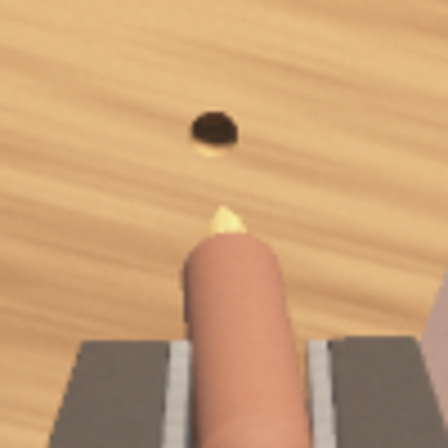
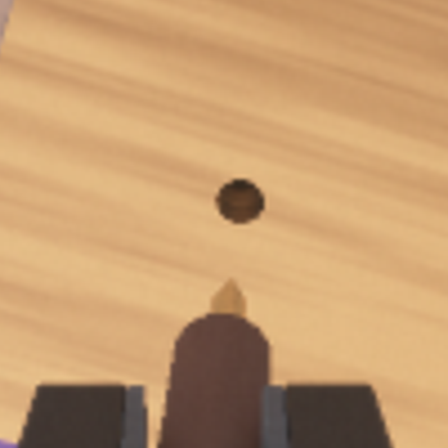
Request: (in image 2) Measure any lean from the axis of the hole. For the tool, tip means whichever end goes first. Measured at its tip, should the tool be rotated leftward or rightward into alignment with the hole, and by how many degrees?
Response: Leftward, 2°

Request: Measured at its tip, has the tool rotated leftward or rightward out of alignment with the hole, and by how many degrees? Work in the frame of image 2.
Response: Rightward, 2°

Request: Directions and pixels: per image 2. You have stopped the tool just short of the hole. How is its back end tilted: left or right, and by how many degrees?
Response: Left, 2°
